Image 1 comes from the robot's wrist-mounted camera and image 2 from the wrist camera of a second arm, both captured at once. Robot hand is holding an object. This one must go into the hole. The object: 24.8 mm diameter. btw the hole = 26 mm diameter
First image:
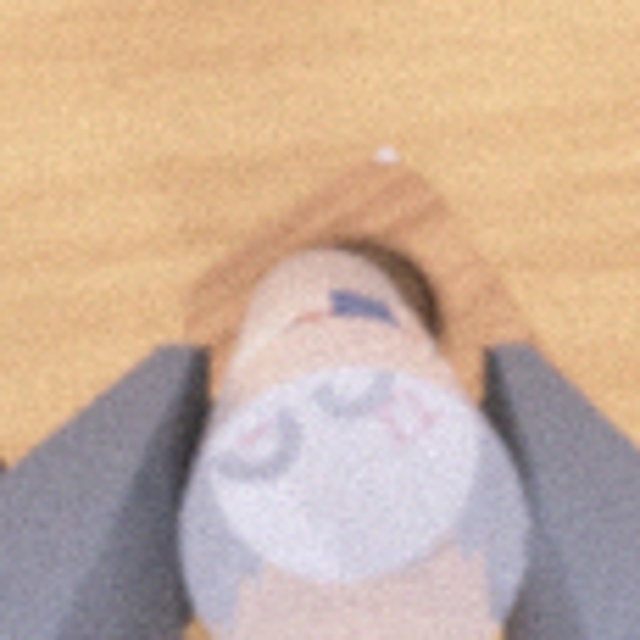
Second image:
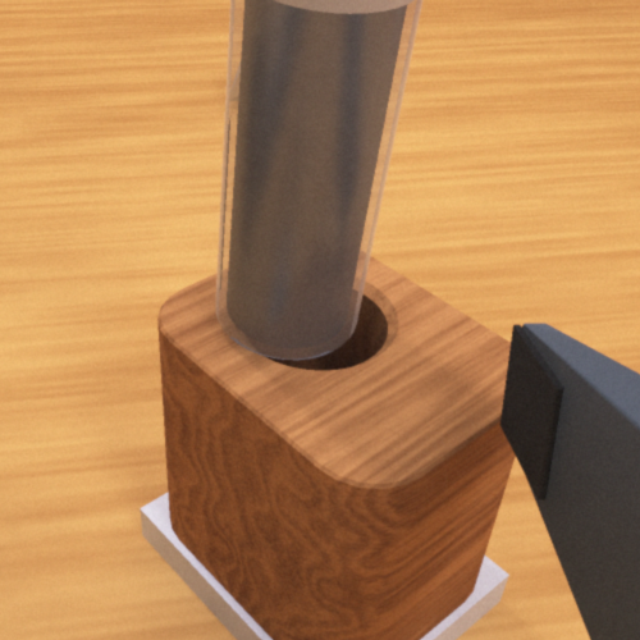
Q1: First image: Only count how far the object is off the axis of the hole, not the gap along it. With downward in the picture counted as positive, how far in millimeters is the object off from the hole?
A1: +0.6 mm

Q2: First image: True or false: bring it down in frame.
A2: False

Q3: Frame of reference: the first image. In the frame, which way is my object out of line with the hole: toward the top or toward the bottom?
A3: bottom

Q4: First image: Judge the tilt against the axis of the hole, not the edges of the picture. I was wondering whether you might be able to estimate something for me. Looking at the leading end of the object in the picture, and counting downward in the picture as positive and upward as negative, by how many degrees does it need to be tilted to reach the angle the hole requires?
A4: +5°

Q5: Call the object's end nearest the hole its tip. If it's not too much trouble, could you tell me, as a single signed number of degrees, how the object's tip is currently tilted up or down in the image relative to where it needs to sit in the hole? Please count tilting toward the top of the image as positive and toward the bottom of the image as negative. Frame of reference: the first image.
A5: +5°

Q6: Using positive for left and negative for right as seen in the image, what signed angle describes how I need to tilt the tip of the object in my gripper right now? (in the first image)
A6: -2°

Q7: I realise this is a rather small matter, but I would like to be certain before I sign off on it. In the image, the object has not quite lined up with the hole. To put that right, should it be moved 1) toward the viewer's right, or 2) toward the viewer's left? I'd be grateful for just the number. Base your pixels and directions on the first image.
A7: 1

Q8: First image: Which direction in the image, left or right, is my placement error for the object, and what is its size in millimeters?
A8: Left, 5.3 mm

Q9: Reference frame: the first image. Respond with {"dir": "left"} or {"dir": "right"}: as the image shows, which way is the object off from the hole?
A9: {"dir": "left"}
